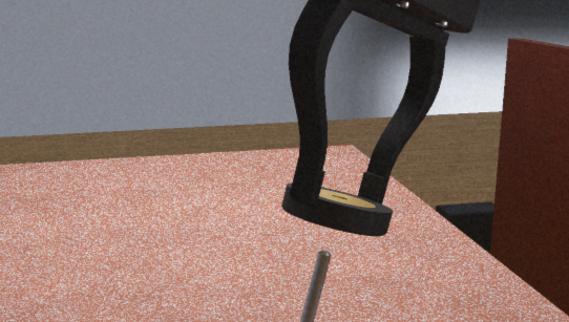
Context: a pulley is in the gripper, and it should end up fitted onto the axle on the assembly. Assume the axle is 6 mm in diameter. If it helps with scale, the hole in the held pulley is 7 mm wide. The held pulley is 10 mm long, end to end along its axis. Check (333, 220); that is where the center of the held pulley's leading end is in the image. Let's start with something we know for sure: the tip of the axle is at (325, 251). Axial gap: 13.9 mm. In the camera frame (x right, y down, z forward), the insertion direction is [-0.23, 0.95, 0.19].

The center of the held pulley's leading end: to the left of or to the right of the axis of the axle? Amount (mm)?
0.0 mm
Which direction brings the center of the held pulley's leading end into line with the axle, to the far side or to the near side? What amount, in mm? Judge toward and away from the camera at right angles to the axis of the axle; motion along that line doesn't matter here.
Hard to tell from this view: probably between 5.0 mm to the near side and 6.0 mm to the far side. I'd look again from closer, or from another side.
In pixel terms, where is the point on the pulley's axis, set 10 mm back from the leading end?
(339, 197)
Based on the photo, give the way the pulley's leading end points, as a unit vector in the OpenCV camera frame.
[-0.23, 0.95, 0.19]
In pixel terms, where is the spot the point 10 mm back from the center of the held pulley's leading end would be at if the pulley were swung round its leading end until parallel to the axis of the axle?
(339, 197)
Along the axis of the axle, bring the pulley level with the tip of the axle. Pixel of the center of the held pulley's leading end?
(325, 251)
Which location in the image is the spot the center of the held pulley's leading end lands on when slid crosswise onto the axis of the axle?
(333, 220)
